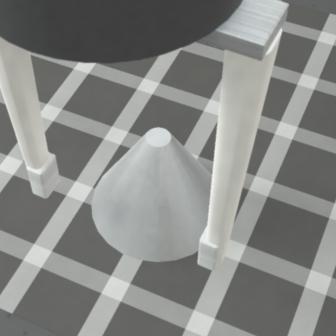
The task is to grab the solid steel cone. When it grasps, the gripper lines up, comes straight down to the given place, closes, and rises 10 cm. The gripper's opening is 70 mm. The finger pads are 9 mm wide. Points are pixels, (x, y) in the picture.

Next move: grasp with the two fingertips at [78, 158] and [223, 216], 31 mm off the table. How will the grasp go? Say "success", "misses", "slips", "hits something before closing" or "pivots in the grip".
slips
